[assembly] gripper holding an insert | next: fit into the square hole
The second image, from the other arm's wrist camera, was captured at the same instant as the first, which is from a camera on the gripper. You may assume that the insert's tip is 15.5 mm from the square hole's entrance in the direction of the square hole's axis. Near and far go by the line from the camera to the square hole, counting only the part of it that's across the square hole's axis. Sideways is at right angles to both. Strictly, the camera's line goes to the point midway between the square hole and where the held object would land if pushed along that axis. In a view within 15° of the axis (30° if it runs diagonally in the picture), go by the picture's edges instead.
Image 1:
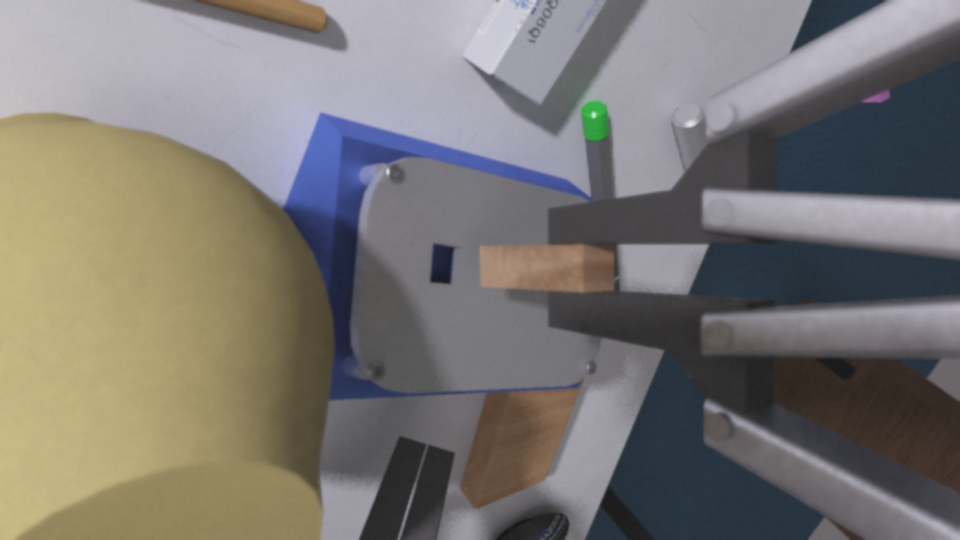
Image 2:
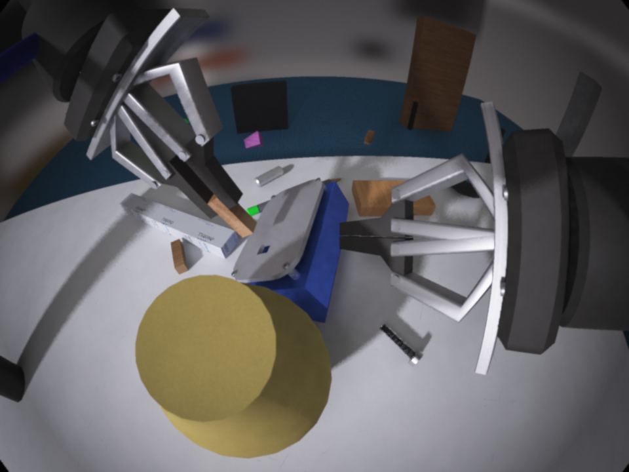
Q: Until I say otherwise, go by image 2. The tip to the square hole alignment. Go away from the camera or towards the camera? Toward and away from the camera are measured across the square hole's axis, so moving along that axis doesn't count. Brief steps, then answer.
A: Image 2: tip at (249, 230), square hole at (264, 247)
Image 1: tip at (495, 265), square hole at (446, 264)
Let g be the gap along the axis, d the offset away from image 2's camera, and s the offset downward in image 2
s ≈ -1.3 mm
In image 2 it looks 14.2 mm out along the axis: 0.88 g + 0.48 d = 14.2
In image 1 it looks 0.0 mm across the axis (down is positive): -0.74 d - 0.67 s = 0.0
Solving: g = 15.5 mm, d = 1.2 mm
=> Towards
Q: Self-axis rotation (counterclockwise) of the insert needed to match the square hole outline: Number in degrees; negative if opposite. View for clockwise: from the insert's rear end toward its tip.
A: -6
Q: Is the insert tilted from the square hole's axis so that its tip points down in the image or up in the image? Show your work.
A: Tip at (249, 230)
30 mm back along its center line: (216, 196)
If it were straight, that would be at (217, 195)
The difference has a component of 1.8 px down in the image
At about 1.76 px/mm, that's 1.8 / 1.76 = 1.0 mm
Its rear end leans asin(1.0 / 30) = 2° that way, so its tip points up in the image
=> Up
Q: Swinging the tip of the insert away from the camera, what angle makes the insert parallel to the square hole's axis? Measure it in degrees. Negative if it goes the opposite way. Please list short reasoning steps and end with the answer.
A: If it were straight, the insert would be seen about 67° from end-on
It's seen about 65° from end-on
Its rear end leans 67 - 65 = 2° towards the camera, so its tip points away from the camera
=> -2
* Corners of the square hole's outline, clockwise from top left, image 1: (433, 242), (462, 247), (459, 285), (429, 282)
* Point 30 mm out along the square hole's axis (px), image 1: (536, 266)
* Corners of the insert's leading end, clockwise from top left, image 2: (247, 226), (257, 222), (253, 233), (242, 237)
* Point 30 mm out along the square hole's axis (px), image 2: (233, 215)
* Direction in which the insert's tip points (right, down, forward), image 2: [0.52, 0.61, 0.60]
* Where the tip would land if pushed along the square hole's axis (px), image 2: (265, 245)
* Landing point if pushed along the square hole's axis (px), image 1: (452, 264)
